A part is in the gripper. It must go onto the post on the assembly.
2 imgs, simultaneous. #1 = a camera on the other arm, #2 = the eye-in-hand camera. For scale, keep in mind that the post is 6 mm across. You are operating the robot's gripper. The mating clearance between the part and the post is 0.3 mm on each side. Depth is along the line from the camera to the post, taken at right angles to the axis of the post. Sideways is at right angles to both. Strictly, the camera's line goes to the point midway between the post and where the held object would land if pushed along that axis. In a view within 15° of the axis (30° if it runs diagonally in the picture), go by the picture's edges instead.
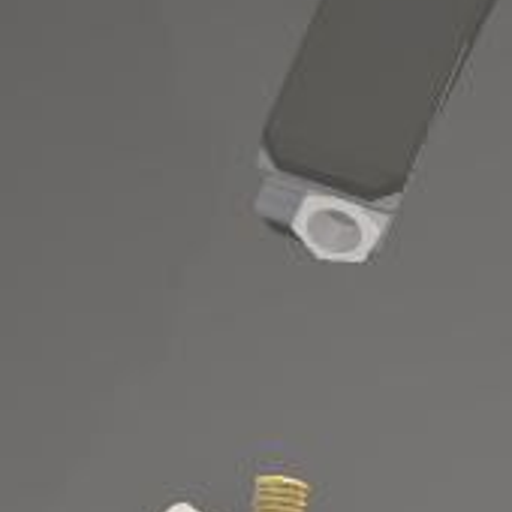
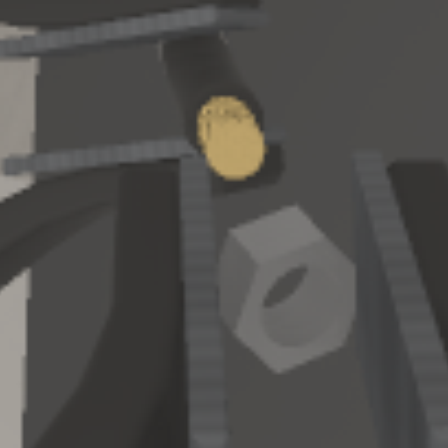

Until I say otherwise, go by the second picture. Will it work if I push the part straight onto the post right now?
Not yet. Tilt the part's tail end 13° left and 20° closer to the camera, pivoting on its leading end. Move the part 1 mm right and 1 mm closer to the camera. Then guide it straight on.
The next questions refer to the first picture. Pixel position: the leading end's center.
(333, 231)
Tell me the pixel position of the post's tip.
(282, 482)
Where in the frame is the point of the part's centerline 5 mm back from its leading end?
(348, 204)
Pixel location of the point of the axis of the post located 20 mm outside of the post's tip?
(310, 315)
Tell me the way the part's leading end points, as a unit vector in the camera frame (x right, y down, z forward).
[-0.46, 0.73, -0.50]
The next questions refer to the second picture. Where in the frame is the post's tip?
(235, 149)
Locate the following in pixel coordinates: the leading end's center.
(269, 268)
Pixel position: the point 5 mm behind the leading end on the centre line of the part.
(301, 305)
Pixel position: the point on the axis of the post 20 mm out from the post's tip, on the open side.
(262, 212)
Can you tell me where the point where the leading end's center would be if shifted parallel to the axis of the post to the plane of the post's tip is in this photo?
(227, 161)
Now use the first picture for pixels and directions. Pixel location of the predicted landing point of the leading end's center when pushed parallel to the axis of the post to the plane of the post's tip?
(292, 482)
